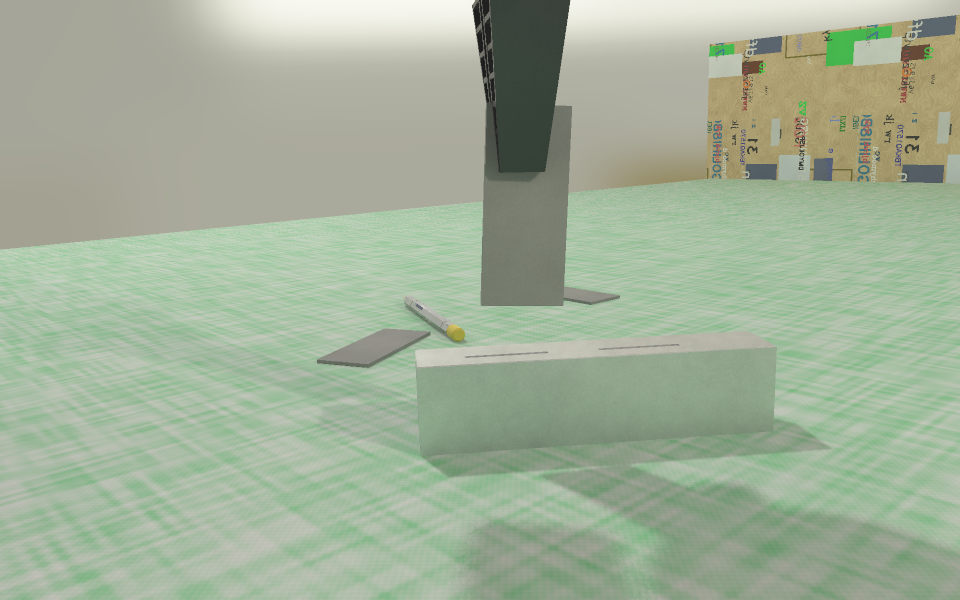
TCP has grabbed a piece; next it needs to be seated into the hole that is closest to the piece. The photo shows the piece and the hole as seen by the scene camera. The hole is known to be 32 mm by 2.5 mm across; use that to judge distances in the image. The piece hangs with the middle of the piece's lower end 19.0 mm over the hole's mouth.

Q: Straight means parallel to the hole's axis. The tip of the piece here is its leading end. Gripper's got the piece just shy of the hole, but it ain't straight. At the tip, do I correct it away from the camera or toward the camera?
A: Away
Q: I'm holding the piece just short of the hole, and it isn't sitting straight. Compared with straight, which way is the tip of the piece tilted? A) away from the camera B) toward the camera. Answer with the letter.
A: B
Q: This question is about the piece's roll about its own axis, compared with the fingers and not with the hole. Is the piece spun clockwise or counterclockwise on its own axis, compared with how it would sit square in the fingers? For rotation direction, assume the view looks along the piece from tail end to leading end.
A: counterclockwise
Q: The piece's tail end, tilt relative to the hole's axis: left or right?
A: right
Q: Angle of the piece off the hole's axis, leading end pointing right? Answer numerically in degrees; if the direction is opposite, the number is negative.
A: -3
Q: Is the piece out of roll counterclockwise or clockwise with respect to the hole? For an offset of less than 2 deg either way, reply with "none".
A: counterclockwise
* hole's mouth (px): [506, 354]
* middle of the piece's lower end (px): [522, 305]
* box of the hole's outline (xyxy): [464, 351, 548, 358]
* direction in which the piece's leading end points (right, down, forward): [-0.03, 0.99, 0.17]
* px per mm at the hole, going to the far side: 0.7
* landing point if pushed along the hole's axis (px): [523, 354]
